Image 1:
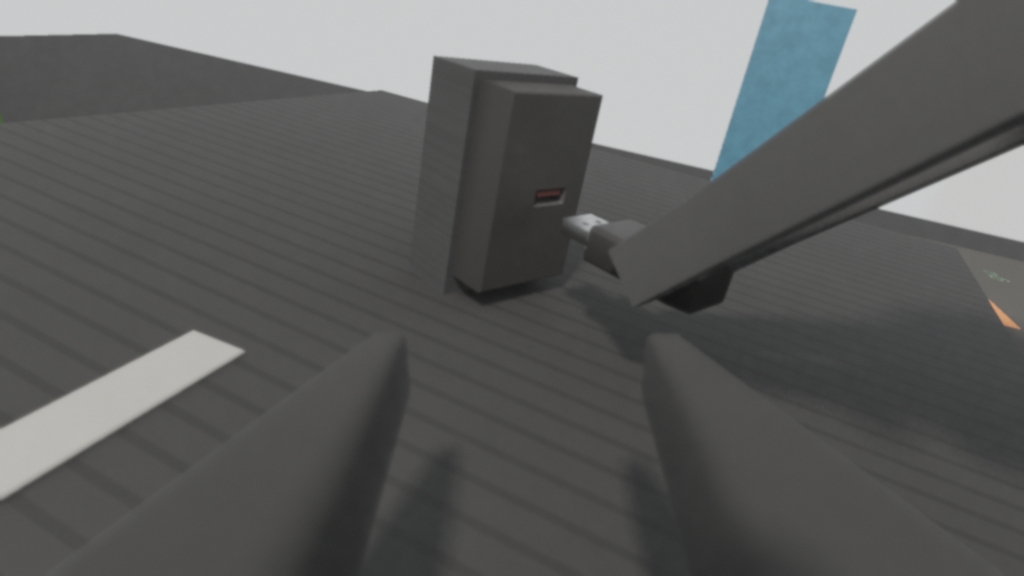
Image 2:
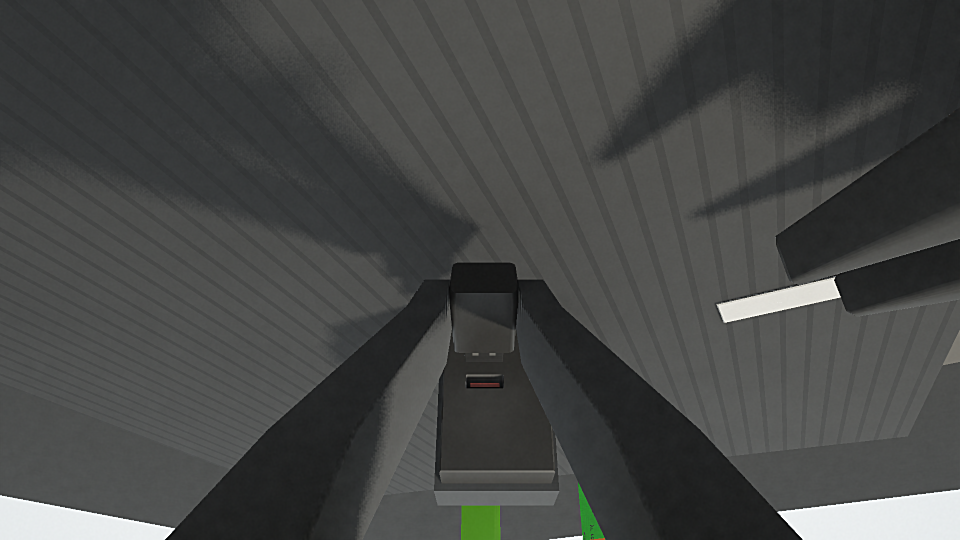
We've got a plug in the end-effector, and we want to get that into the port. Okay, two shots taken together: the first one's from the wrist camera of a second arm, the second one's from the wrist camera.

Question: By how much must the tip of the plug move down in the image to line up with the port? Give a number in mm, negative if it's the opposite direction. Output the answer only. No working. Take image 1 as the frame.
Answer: -3.4

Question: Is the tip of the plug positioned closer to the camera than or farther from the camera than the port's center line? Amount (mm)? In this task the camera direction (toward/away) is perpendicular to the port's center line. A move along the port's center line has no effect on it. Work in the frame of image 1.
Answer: farther, 1.7 mm

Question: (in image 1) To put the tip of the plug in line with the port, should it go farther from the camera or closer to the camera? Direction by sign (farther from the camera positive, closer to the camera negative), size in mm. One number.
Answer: -1.7

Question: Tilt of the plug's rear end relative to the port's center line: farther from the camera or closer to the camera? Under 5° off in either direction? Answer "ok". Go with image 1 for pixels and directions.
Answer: ok

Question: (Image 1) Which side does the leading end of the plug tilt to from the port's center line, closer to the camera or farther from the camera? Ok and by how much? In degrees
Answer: 0°

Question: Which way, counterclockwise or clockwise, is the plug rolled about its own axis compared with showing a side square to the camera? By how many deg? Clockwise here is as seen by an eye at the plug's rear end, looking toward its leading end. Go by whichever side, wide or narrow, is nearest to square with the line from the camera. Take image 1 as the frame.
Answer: counterclockwise, 23°

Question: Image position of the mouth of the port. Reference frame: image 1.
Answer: [550, 197]

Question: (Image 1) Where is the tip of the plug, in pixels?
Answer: [575, 223]

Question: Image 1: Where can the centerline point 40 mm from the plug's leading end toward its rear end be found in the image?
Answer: [692, 282]

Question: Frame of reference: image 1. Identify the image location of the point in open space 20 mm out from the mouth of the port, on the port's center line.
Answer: [600, 221]

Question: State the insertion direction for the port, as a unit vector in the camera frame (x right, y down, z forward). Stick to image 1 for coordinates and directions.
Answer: [-0.65, -0.43, 0.63]

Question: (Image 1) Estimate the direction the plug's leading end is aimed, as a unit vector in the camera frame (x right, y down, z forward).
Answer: [-0.65, -0.43, 0.63]

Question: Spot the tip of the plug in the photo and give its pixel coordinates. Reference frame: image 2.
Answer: [483, 355]

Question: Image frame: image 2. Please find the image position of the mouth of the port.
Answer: [484, 381]

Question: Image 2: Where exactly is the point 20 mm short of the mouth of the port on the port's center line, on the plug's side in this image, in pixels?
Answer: [484, 354]

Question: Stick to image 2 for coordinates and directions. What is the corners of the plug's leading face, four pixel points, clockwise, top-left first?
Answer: [465, 349], [502, 349], [502, 362], [465, 362]

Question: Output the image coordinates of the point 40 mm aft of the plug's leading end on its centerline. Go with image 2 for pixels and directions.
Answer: [483, 289]

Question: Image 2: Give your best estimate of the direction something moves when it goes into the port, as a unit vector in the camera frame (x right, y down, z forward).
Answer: [0.00, 0.56, 0.83]

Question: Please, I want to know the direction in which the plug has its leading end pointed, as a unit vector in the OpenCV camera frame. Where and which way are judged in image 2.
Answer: [0.00, 0.56, 0.83]

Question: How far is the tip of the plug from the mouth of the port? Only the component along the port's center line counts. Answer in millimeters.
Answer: 11.3 mm

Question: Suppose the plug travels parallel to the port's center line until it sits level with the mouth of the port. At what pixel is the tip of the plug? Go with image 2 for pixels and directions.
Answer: [483, 370]

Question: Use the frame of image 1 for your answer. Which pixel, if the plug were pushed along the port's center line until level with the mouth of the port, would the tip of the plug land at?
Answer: [548, 209]
